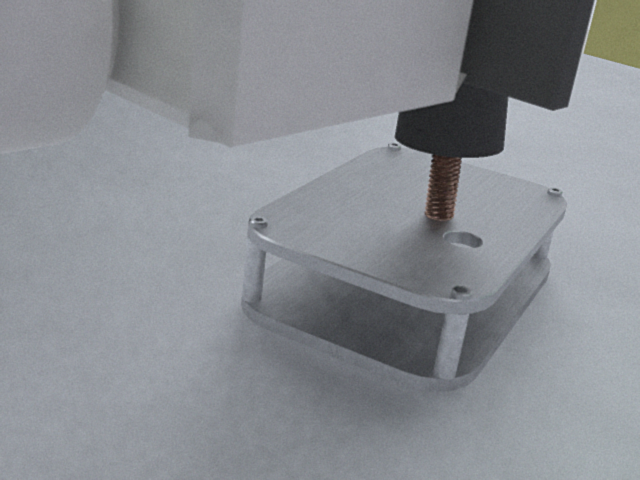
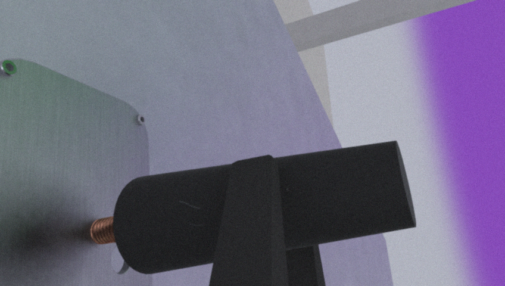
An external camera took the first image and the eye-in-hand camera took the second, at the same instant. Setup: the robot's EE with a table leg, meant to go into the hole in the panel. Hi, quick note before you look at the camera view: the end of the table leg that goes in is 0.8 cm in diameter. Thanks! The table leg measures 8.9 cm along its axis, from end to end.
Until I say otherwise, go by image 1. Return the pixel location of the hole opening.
(463, 239)
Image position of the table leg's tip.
(439, 215)
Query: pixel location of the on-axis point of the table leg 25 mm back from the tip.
(451, 122)
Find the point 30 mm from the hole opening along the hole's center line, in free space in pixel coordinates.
(487, 123)
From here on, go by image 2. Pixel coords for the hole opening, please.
(122, 258)
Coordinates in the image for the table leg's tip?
(100, 231)
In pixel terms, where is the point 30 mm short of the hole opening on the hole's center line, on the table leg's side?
(201, 250)
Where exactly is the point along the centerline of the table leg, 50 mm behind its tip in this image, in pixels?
(241, 208)
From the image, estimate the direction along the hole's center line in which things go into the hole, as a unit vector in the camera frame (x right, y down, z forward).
[-0.91, 0.19, 0.36]
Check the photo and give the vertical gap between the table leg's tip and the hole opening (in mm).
0 mm
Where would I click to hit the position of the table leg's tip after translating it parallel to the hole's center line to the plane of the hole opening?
(99, 231)
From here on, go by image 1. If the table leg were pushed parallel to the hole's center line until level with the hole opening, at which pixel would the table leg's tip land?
(438, 217)
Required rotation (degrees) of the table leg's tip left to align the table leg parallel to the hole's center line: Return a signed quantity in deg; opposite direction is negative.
3
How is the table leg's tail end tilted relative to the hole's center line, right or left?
left
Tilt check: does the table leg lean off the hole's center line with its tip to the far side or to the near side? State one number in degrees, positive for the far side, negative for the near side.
-2
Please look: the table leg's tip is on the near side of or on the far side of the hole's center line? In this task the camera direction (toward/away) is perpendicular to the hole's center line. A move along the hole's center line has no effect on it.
far side
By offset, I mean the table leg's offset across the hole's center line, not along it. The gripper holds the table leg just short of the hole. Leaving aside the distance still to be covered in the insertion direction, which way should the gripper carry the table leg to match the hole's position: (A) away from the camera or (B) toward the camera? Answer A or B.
B
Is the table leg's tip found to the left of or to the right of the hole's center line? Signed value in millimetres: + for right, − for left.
-7
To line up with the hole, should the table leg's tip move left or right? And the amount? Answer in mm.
right, 7 mm
